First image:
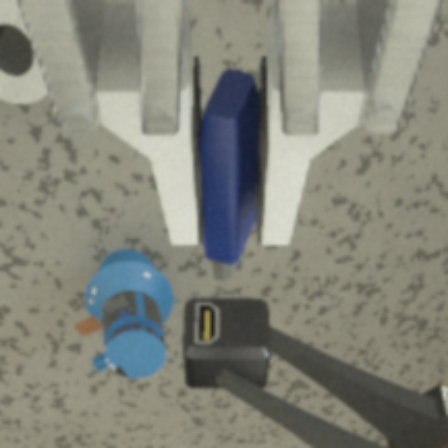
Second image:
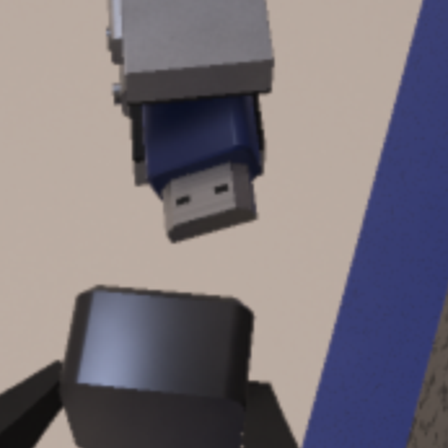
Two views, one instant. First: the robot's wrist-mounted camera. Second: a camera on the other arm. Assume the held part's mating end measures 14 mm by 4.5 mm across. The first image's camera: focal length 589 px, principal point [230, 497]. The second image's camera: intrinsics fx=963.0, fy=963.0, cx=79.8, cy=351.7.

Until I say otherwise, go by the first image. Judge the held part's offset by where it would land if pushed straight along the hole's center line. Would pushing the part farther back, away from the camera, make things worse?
Yes
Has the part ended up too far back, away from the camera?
Yes
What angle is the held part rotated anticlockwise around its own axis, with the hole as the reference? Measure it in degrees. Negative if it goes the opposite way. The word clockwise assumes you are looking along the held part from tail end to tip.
-19.7
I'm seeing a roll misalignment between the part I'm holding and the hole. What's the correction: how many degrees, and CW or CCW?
19.7° CCW
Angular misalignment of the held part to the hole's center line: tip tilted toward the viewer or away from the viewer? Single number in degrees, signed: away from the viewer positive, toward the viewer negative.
11.0
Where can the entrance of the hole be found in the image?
[207, 323]
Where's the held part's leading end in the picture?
[230, 261]
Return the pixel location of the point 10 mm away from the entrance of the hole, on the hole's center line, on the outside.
[206, 296]
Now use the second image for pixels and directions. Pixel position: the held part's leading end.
[209, 225]
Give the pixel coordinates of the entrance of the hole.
[165, 345]
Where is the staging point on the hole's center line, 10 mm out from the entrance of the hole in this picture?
[173, 288]
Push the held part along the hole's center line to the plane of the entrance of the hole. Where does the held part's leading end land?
[196, 328]
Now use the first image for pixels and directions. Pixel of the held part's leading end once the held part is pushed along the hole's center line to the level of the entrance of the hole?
[229, 311]
